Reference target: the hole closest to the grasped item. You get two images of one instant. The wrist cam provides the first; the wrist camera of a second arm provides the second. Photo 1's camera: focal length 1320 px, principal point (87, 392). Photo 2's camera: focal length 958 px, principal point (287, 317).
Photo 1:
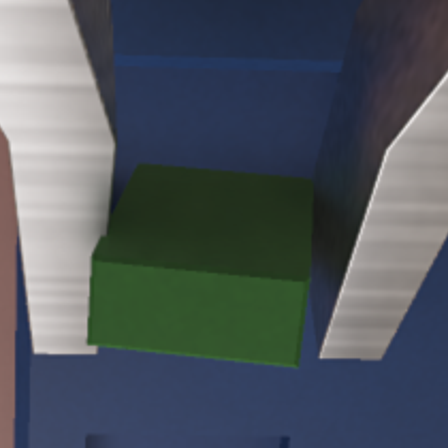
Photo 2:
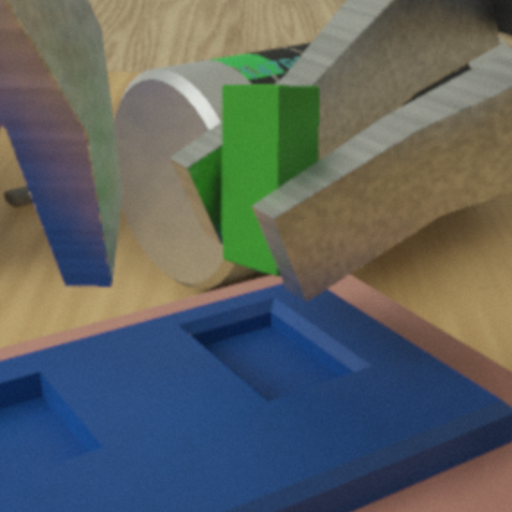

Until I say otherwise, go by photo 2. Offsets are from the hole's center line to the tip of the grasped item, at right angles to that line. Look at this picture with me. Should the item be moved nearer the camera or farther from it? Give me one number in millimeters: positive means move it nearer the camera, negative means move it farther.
+0.8 mm
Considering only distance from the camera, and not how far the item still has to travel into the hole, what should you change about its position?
Move it closer to the camera
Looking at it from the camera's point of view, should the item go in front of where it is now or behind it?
front
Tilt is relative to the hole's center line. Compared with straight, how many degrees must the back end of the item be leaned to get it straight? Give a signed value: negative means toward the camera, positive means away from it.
-14°
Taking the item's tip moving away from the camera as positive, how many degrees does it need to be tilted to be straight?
14°
